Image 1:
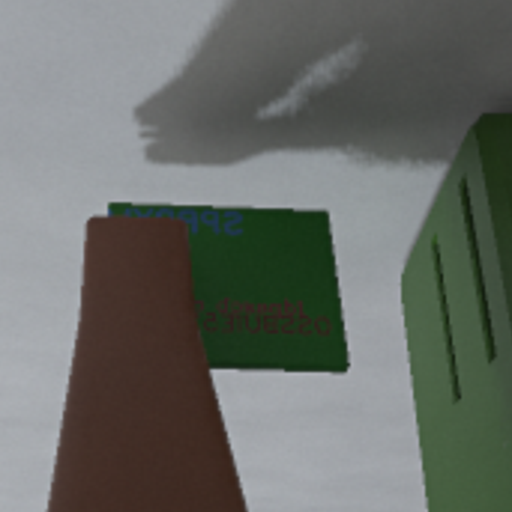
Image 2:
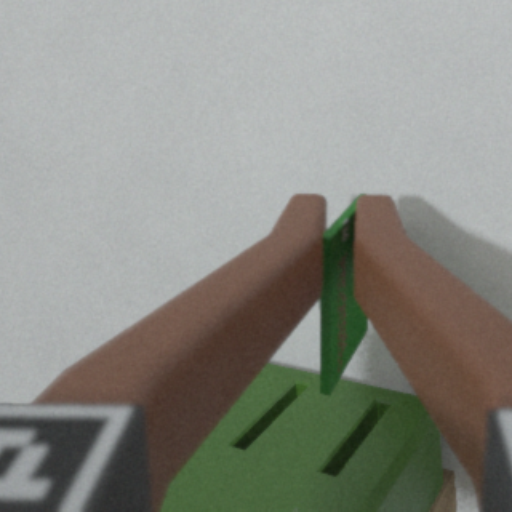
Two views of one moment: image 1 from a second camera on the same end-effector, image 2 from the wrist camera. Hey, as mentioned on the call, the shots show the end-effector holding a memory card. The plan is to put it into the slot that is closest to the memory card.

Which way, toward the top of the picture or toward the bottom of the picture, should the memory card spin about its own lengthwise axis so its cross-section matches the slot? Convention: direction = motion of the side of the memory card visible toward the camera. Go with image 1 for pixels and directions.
down

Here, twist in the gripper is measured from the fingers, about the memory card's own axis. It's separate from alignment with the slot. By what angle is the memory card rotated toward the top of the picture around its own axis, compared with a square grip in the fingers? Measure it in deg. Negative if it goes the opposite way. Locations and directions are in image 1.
-17

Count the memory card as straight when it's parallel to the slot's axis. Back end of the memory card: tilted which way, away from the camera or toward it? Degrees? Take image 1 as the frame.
Toward the camera, 6°

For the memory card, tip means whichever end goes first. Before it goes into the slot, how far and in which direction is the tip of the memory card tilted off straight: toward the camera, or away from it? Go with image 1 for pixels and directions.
6° away from the camera

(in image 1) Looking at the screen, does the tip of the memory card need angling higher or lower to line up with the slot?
Higher

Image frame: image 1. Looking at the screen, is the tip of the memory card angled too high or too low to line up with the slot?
Too low

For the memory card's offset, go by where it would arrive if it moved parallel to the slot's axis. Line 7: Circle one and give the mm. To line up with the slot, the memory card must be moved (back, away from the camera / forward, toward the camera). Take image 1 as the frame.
Back, away from the camera, 2.0 mm

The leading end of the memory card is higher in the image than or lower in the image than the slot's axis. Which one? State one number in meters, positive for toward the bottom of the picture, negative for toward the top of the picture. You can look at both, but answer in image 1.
+0.0030
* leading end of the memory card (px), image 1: (337, 287)
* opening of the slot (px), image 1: (476, 265)
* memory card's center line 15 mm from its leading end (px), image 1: (229, 283)
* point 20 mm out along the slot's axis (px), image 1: (331, 265)
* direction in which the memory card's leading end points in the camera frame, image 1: [1.00, 0.04, 0.03]
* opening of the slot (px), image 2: (357, 434)
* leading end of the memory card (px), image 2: (345, 360)
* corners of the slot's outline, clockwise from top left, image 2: (376, 399), (390, 403), (335, 474), (320, 470)
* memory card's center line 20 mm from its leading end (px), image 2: (346, 270)
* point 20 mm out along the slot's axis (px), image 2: (349, 349)
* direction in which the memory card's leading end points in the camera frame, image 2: [-0.01, 0.97, 0.25]
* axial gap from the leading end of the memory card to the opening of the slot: 0.0196 m
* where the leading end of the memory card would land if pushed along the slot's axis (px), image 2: (353, 445)
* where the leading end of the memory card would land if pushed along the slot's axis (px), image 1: (481, 287)

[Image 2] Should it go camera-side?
No.

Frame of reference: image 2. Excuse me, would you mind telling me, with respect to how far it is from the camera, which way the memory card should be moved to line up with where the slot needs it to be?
Farther from the camera
